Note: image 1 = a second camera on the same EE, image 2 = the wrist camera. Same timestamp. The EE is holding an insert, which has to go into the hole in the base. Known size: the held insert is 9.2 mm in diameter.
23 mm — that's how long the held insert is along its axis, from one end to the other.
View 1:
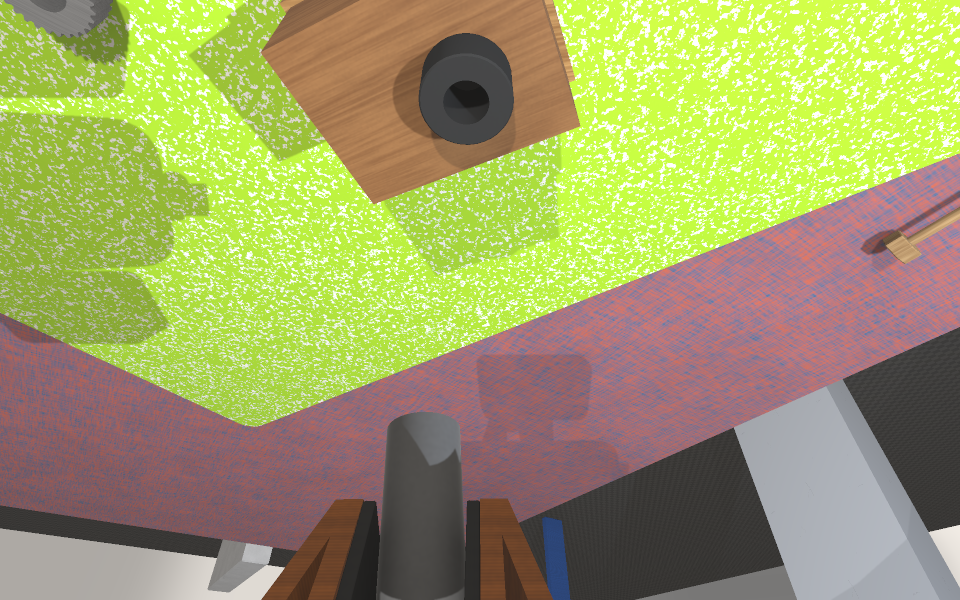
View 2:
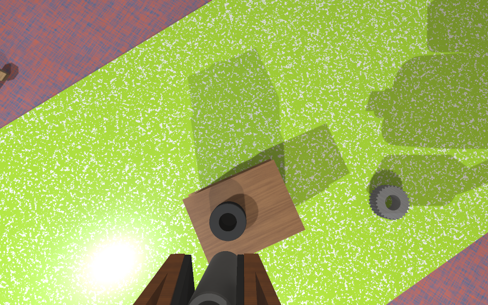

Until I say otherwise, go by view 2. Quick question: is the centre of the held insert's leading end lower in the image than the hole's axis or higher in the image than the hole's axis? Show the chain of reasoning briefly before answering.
Tip at x=225, y=268, hole at x=227, y=222
Gap along the axis ≈ 80.7 mm
Pushed straight in, it lands at x=235, y=218
Its miss has a component of 3.3 px up in the image
Scale that way ≈ 1.73 px/mm
Offset = 3.3 / 1.73 = 1.9 mm
Answer: Higher

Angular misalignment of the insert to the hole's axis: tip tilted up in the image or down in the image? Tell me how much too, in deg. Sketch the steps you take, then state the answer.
Tip at x=225, y=268
10 mm back along its center line: x=220, y=284
If it were straight, that would be at x=222, y=283
The difference has a component of 1.3 px down in the image
At about 4.44 px/mm, that's 1.3 / 4.44 = 0.3 mm
Its rear end leans asin(0.3 / 10) = 2° that way, so its tip points up in the image
Answer: 2 deg up

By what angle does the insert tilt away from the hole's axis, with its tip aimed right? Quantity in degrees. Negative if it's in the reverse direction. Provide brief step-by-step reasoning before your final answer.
Tip at x=225, y=268
10 mm back along its center line: x=220, y=284
If it were straight, that would be at x=222, y=283
The difference has a component of 2.6 px left
At about 4.25 px/mm, that's 2.6 / 4.25 = 0.6 mm
Its rear end leans asin(0.6 / 10) = 3° that way, so its tip points right
Answer: 3
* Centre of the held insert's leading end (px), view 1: x=423, y=430
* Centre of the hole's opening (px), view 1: x=466, y=103
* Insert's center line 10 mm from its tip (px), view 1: x=422, y=510
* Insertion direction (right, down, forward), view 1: [-0.01, -0.75, 0.66]
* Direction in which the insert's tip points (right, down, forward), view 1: [-0.07, -0.73, 0.68]
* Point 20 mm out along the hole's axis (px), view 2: x=225, y=229
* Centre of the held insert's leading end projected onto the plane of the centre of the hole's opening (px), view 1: x=447, y=111

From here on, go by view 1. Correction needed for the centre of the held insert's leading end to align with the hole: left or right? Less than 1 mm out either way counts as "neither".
Right

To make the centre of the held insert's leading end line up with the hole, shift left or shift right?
Right

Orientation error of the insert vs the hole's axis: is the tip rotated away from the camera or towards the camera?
Away

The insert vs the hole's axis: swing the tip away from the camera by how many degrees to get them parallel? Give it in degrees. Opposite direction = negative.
-2
